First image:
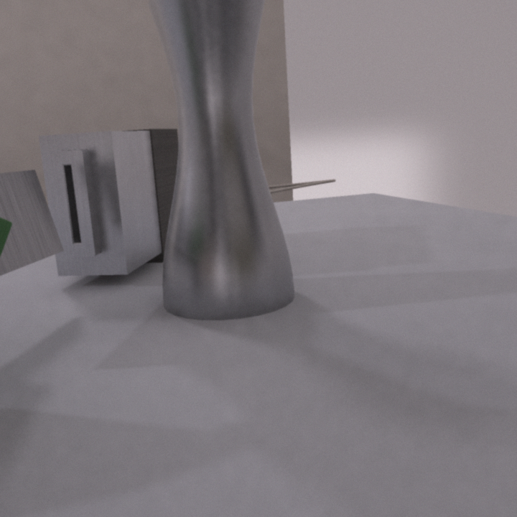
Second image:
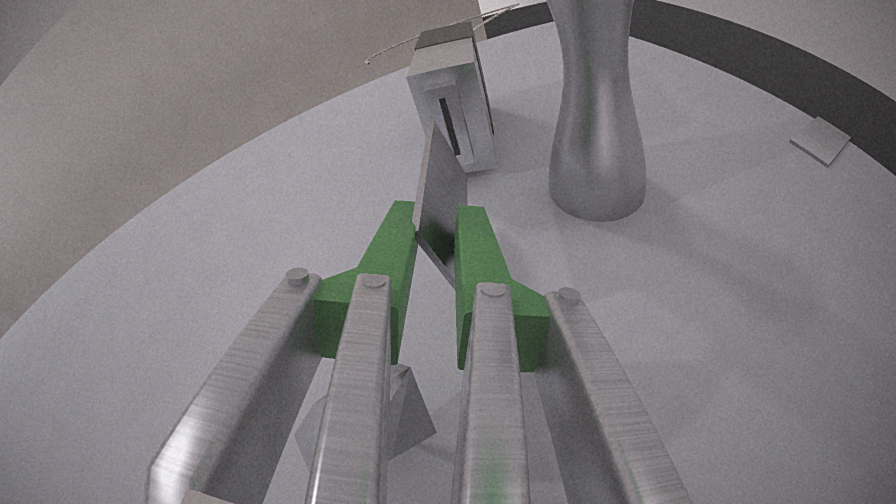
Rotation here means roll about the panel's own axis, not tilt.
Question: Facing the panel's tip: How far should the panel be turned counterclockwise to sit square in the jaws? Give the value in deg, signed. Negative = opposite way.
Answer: 31
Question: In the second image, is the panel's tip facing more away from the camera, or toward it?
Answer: away
